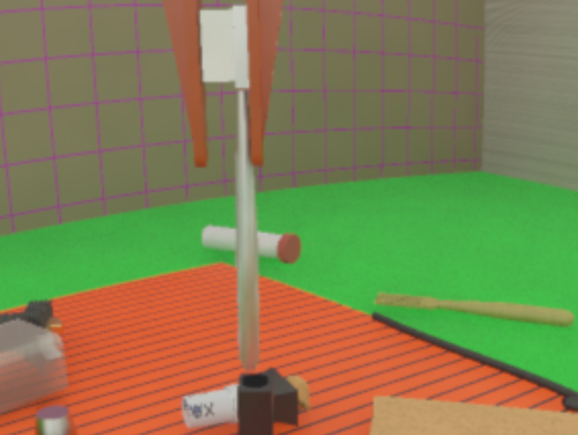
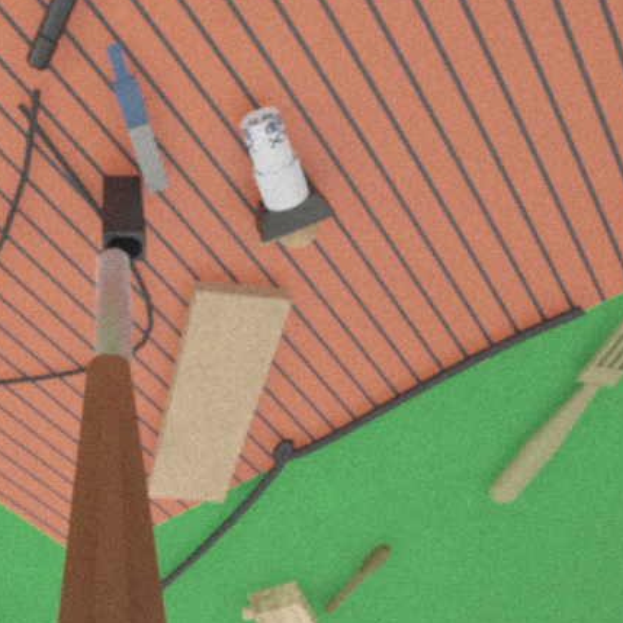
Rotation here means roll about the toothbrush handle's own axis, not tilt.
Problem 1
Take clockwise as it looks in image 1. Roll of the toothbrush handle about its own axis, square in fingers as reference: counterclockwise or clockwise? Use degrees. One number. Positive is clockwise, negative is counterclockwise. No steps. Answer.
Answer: -6
